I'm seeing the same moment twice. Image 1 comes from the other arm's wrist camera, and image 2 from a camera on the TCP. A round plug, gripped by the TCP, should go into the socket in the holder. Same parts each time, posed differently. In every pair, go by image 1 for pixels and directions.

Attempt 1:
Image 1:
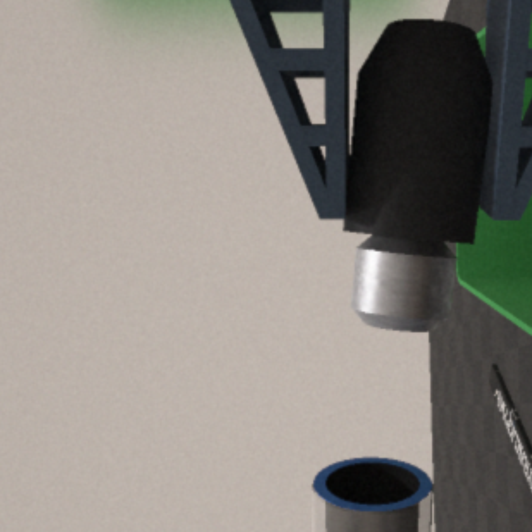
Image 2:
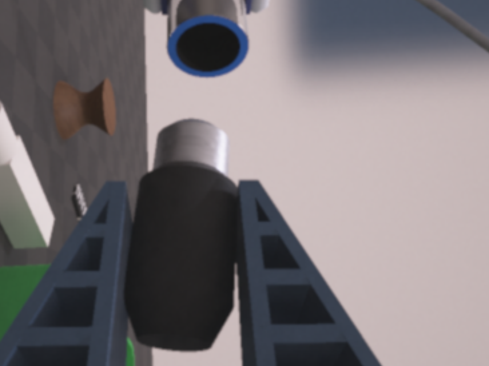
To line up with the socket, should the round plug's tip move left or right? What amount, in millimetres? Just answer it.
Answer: Left, 3.9 mm
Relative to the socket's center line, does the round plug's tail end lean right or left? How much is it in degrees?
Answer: Right, 5 degrees
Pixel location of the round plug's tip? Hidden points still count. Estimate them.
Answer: [398, 326]
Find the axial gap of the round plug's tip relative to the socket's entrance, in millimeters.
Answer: 27.8 mm

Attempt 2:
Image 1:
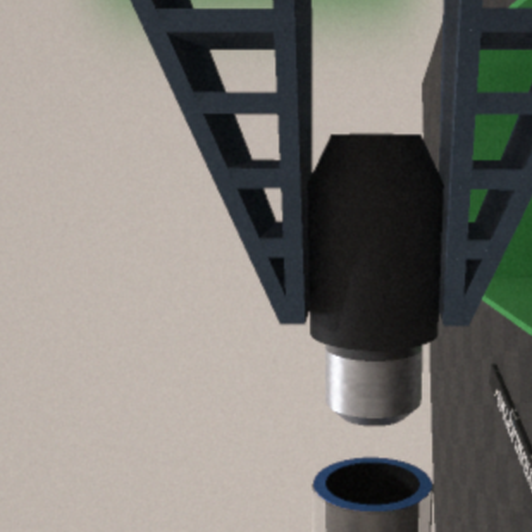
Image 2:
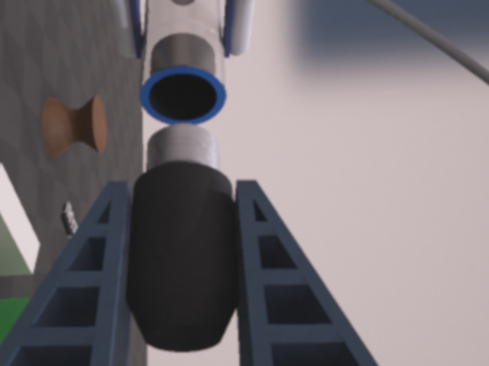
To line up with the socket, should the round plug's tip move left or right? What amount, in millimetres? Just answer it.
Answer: 0.0 mm
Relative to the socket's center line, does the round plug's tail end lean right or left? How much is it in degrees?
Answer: 0 degrees
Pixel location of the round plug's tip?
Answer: [373, 413]
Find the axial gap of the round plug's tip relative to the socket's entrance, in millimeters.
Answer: 12.7 mm

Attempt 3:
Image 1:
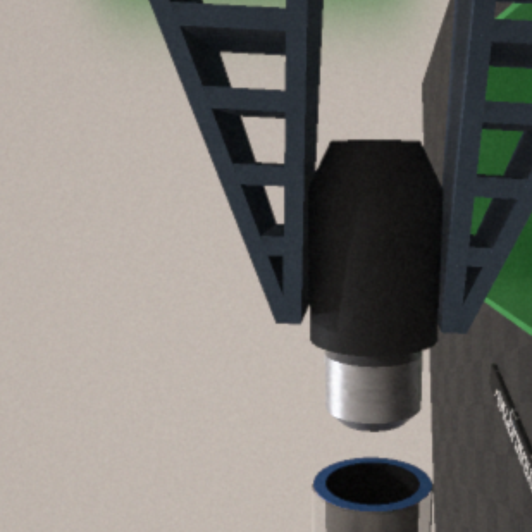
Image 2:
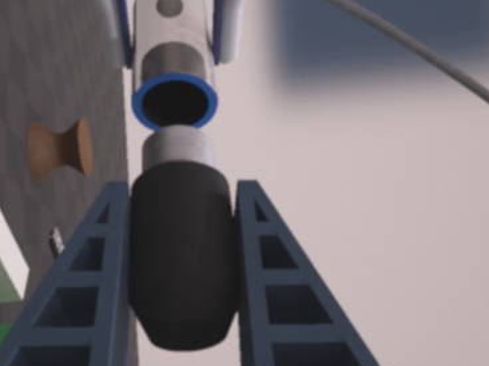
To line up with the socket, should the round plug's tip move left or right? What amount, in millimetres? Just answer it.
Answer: 0.0 mm
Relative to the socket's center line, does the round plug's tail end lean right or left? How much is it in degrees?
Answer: 0 degrees
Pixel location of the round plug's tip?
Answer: [373, 418]
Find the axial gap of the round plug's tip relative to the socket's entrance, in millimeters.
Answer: 11.8 mm

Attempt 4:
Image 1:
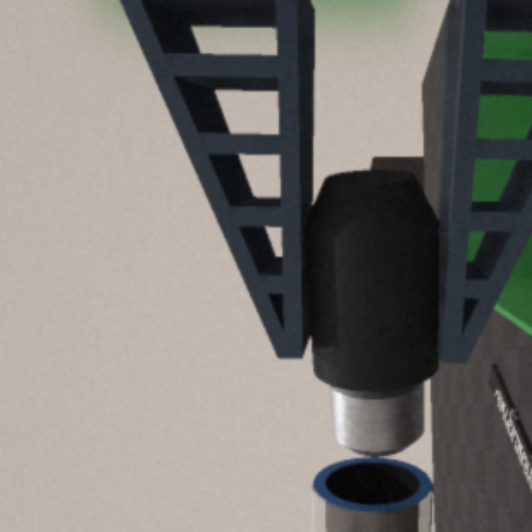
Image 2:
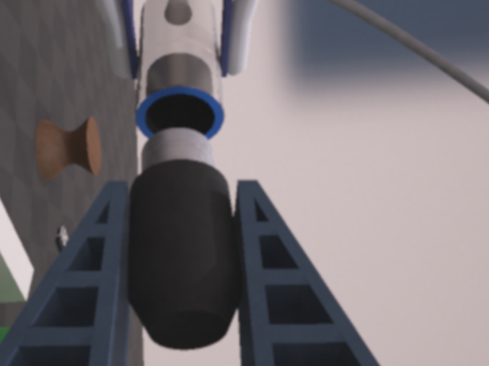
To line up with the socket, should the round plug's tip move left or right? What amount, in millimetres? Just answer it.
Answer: Left, 0.9 mm
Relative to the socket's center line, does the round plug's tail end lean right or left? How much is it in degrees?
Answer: Left, 2 degrees
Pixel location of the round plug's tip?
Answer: [378, 440]
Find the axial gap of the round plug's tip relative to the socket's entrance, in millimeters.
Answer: 7.1 mm
